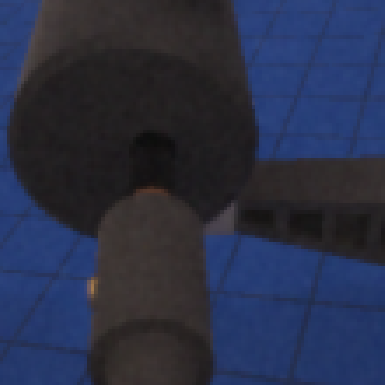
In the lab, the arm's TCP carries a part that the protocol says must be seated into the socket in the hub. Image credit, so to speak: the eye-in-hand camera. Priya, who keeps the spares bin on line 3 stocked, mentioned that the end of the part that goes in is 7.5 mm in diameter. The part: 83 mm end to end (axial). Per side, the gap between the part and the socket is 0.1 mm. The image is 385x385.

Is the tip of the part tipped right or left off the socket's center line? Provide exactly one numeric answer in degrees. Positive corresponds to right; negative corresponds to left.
0
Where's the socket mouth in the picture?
x=153, y=151
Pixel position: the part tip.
x=151, y=165
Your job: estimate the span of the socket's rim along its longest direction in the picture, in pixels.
48 px
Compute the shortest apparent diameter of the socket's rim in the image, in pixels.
41 px
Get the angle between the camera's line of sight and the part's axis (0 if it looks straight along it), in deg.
36°
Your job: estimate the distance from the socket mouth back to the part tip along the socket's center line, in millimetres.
1.8 mm
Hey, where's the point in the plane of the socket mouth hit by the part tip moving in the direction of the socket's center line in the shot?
x=151, y=158
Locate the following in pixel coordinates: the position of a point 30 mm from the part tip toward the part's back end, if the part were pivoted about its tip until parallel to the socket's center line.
x=151, y=313
